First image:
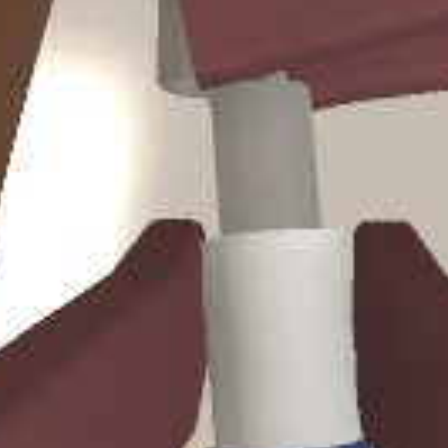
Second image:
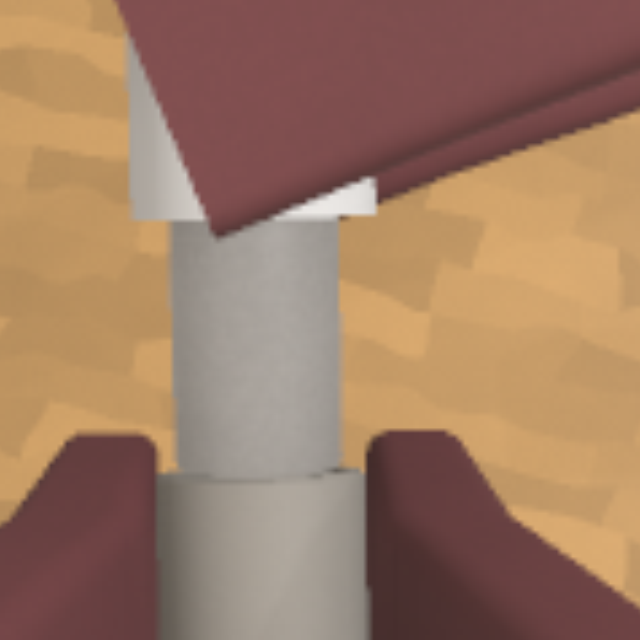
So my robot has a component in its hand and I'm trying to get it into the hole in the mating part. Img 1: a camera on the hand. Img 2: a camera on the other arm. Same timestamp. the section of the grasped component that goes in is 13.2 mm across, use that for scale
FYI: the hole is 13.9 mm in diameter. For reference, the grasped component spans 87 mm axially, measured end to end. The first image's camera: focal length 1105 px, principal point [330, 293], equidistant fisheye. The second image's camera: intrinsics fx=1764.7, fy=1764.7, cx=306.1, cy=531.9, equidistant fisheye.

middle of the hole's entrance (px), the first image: [221, 86]
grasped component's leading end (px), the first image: [259, 90]
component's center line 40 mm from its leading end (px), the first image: [284, 396]
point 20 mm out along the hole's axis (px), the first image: [219, 237]
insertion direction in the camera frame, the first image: [0.00, -1.00, 0.04]
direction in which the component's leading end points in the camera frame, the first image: [-0.08, -1.00, 0.03]
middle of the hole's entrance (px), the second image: [259, 471]
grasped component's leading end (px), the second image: [259, 466]
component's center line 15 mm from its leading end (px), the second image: [254, 275]
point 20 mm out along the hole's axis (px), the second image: [253, 226]
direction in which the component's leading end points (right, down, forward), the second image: [0.02, 0.98, 0.18]
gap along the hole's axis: 0.7 mm
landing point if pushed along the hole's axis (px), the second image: [259, 475]
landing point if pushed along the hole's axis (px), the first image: [259, 85]

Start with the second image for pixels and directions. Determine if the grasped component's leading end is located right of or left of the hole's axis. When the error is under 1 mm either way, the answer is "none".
none

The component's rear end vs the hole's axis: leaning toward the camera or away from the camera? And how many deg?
toward, 5°

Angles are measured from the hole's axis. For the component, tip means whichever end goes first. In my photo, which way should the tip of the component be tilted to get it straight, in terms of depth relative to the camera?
Toward the camera

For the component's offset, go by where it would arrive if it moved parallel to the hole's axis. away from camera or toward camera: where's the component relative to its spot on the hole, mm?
toward camera, 5.1 mm
